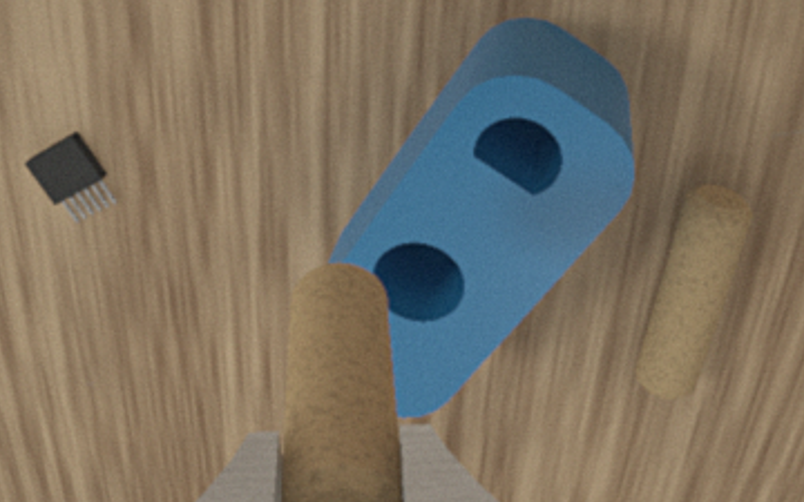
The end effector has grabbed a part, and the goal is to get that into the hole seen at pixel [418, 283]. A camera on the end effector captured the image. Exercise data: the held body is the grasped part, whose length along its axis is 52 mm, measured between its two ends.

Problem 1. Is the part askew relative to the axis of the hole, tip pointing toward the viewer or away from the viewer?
away
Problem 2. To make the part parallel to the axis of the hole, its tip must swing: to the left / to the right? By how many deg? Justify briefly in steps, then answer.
Tip at (338, 297)
30 mm back along its center line: (340, 412)
If it were straight, that would be at (292, 414)
The difference has a component of 45.2 px to the right
At about 7.36 px/mm, that's 45.2 / 7.36 = 6.1 mm
Its rear end leans asin(6.1 / 30) = 12° that way, so its tip points to the left
Answer: 12 degrees right
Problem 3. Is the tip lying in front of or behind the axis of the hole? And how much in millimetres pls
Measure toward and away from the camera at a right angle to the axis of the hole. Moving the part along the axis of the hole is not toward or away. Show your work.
Tip at (338, 297), hole at (418, 283)
Gap along the axis ≈ 39.8 mm
Pushed straight in, it lands at (383, 188)
Its miss has a component of 78.6 px toward the viewer
Scale that way ≈ 4.4 px/mm
Offset = 78.6 / 4.4 = 17.9 mm
Answer: 17.9 mm in front
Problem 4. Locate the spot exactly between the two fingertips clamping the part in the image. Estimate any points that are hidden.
(342, 478)
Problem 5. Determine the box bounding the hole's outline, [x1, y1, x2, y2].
[372, 242, 464, 321]
